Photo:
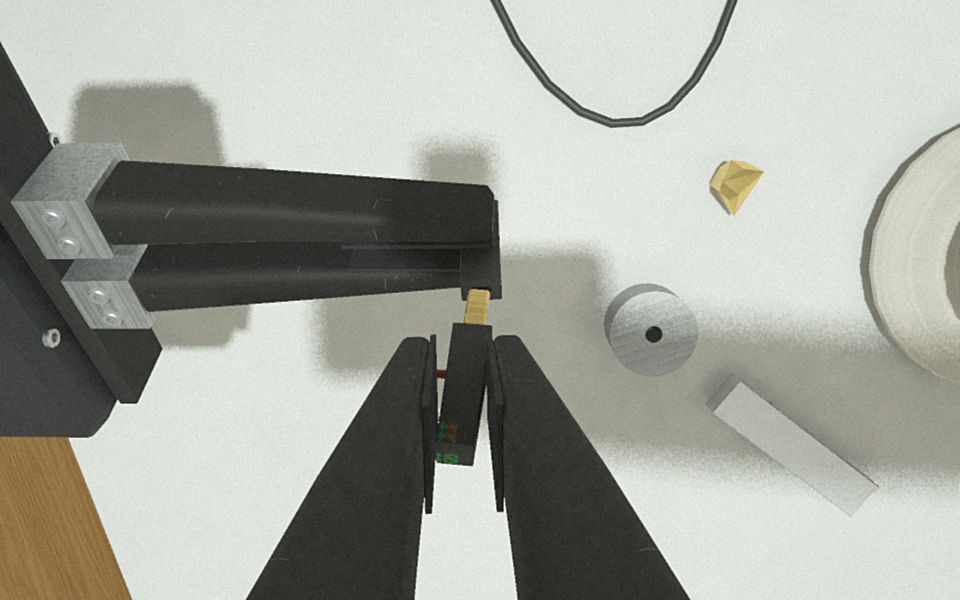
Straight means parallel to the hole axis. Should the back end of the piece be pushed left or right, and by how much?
Right, 6°
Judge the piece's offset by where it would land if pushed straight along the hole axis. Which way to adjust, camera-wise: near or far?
Far.
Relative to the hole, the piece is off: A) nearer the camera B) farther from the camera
A
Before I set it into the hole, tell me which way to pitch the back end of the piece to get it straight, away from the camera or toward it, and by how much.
Away from the camera by 2°
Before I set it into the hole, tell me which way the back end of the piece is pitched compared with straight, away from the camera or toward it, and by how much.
Toward the camera by 2°
